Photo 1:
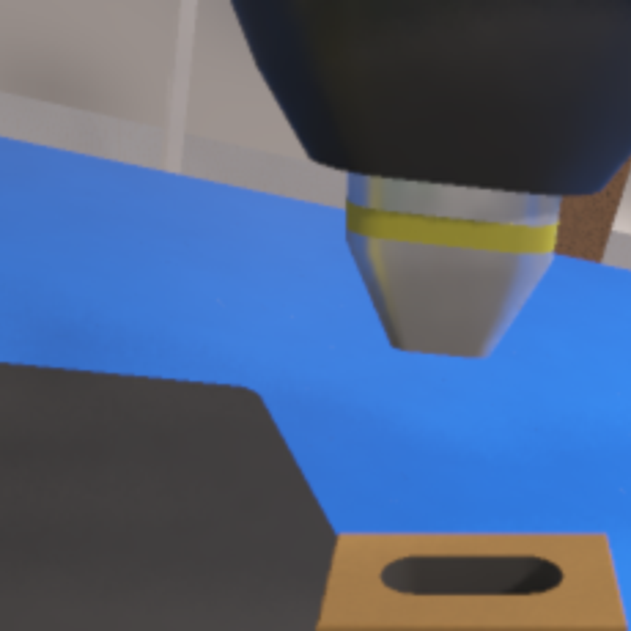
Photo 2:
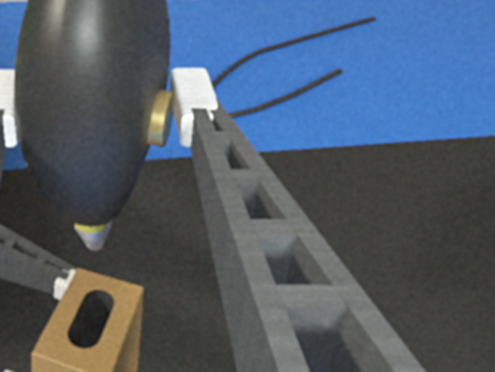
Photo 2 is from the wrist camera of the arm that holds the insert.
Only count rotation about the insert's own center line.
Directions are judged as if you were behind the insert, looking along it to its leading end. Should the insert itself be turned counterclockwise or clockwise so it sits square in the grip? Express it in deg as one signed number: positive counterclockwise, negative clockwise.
+19

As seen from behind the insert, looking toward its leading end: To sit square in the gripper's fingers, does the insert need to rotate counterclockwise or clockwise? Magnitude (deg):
Counterclockwise, 19°

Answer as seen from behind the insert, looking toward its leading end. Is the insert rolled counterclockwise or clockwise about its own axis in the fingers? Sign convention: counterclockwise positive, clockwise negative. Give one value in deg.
-19
